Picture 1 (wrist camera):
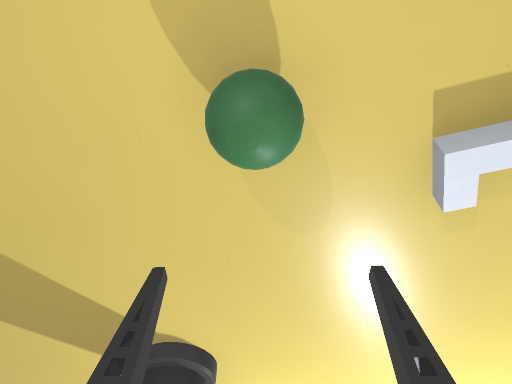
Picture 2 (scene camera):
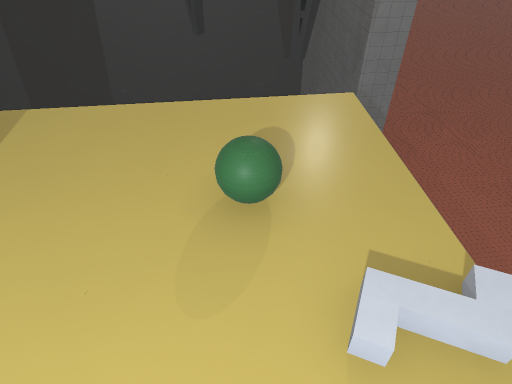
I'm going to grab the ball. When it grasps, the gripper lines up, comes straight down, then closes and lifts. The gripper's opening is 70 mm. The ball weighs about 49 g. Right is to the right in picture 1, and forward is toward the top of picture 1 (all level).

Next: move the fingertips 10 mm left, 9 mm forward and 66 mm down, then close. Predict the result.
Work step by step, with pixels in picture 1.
Open fingertips: (172, 151) and (320, 148)
Their height above the table: 61 mm
Way in: clear.
Between the pads: nothing. They close 7 mm short of it.
Answer: The fingers miss it, and close on air.
